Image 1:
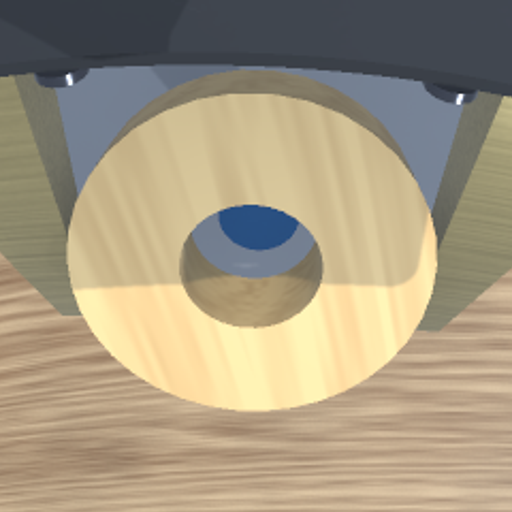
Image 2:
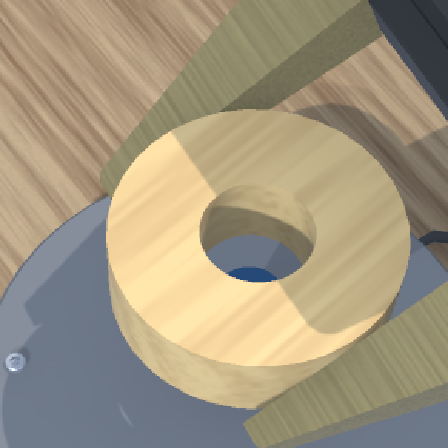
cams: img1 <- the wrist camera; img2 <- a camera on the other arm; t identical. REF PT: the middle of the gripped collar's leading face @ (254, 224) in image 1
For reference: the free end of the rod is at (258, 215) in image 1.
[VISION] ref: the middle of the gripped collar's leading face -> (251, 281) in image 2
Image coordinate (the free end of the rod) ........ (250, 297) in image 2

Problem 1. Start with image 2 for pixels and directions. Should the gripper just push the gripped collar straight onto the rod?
Yes. It's lined up and straight, so guide it straight on.
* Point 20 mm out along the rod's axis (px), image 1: (255, 268)
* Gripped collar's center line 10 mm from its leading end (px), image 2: (255, 251)
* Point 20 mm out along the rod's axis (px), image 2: (257, 238)
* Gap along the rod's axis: 4.5 mm
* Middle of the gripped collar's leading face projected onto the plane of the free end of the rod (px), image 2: (249, 293)
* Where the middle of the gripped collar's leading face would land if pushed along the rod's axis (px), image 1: (254, 213)
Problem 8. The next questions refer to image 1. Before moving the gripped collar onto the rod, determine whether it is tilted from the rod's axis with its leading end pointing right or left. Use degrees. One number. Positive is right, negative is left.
0.0
